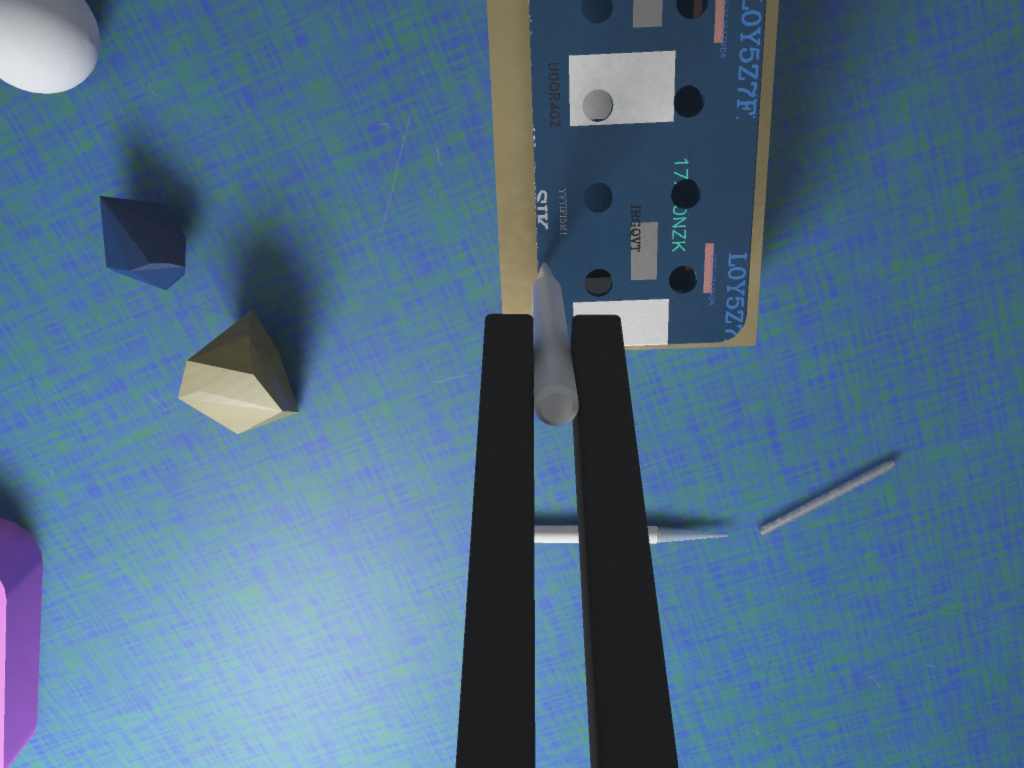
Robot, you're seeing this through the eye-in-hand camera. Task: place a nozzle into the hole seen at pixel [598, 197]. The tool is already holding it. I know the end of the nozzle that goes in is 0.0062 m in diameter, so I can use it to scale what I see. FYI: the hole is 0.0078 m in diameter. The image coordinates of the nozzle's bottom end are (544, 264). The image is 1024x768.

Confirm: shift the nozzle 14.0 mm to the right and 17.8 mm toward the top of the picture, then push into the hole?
Yes. It's already straight, so go ahead.
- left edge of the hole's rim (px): (583, 197)
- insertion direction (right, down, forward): [0.02, -0.36, 0.93]
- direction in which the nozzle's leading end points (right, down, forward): [0.02, -0.36, 0.93]
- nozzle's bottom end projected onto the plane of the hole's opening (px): (544, 264)
